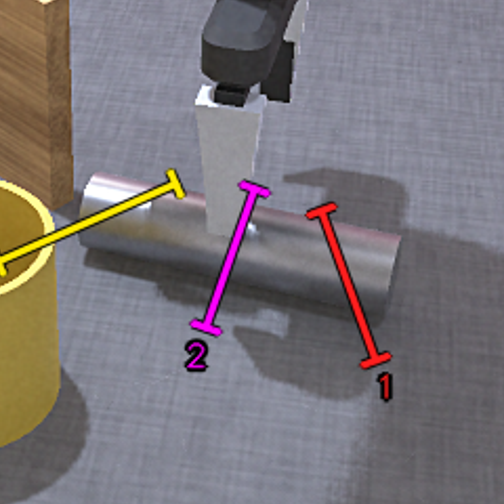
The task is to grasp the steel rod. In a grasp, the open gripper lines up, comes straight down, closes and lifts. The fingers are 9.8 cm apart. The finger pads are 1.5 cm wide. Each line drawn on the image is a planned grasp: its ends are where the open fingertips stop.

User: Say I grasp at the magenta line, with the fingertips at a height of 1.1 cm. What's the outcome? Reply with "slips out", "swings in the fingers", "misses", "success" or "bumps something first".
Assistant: success
